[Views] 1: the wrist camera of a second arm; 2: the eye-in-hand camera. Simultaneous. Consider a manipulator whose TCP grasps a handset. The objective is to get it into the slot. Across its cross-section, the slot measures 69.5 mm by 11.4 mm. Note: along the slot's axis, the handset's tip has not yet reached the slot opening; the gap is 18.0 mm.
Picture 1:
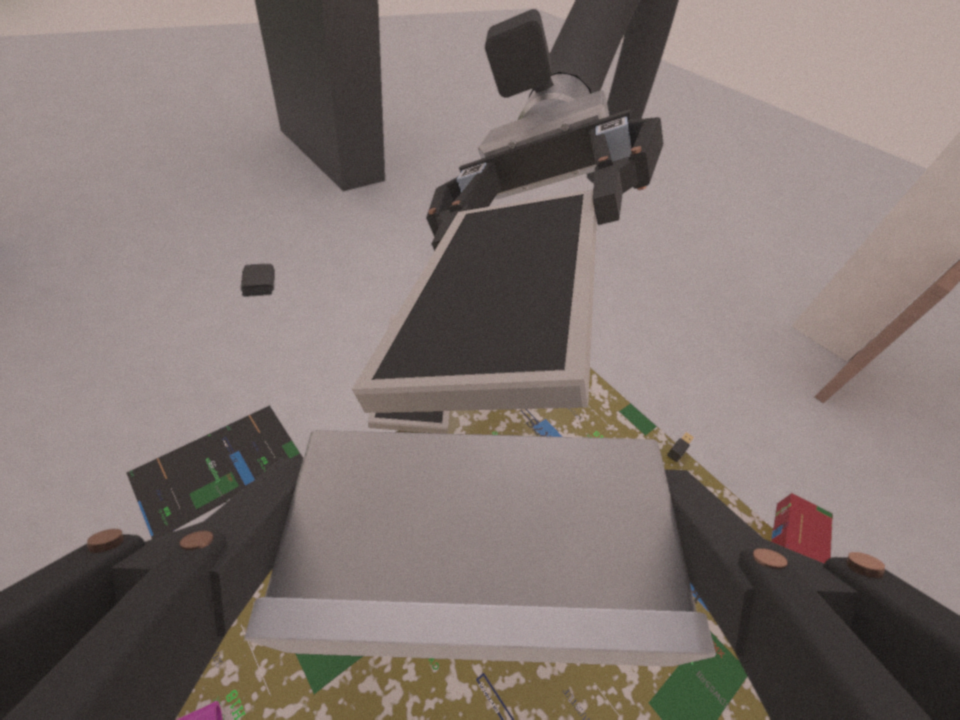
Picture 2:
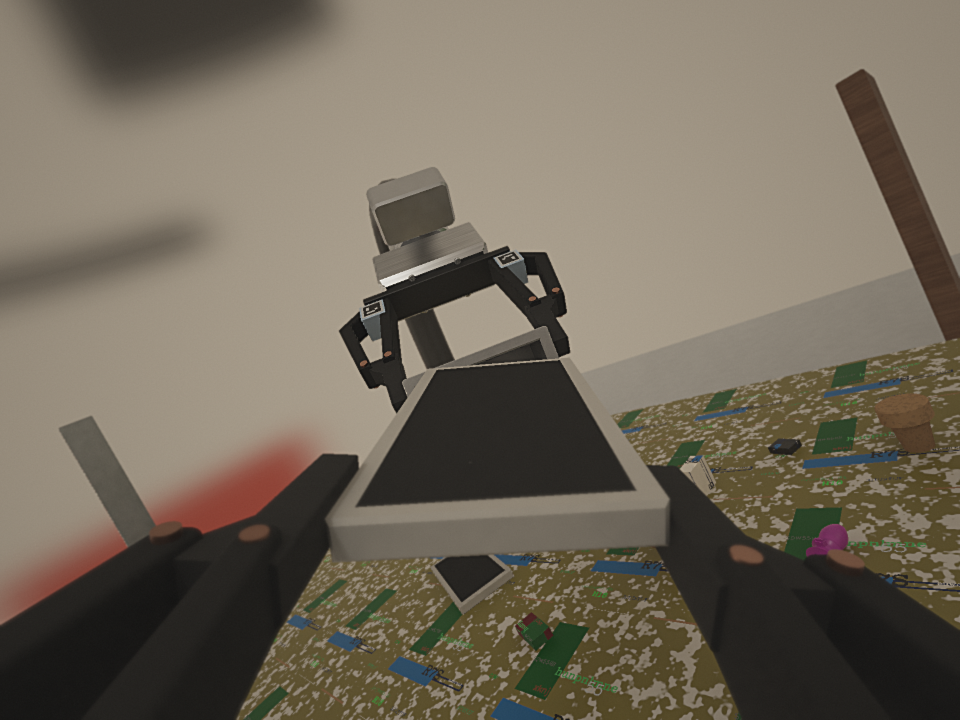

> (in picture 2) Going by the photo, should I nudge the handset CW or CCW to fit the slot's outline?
Nudge it 16.0° CCW.
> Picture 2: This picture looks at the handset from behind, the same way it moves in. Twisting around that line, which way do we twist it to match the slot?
Counterclockwise.
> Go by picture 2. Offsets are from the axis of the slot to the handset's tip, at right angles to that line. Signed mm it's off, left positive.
-6.8 mm
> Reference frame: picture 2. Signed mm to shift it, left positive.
6.8 mm
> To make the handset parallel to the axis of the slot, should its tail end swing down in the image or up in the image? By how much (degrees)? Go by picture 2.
Up, 14.8 degrees
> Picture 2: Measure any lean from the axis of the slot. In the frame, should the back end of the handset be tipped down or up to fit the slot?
up
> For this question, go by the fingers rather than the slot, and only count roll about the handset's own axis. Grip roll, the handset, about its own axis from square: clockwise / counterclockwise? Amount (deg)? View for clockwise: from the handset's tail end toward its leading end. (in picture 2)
Counterclockwise, 6.2 degrees
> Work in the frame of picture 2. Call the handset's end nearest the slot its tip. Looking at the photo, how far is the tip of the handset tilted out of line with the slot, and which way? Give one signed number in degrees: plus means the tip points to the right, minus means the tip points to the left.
5.5°
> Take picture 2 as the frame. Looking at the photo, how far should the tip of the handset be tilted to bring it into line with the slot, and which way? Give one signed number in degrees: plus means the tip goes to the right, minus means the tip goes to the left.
-5.5°
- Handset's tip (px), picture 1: [461, 400]
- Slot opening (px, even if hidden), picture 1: [482, 456]
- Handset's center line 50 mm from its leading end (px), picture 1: [494, 303]
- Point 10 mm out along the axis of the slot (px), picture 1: [483, 421]
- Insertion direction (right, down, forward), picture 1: [-0.03, 0.80, -0.60]
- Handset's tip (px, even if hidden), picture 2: [498, 372]
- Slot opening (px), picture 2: [482, 373]
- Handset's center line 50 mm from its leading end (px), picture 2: [497, 404]
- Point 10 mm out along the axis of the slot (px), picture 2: [483, 372]
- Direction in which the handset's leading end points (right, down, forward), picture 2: [0.05, -0.22, 0.97]
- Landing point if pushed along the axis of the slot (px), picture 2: [495, 373]
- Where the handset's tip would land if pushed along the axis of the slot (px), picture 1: [458, 459]
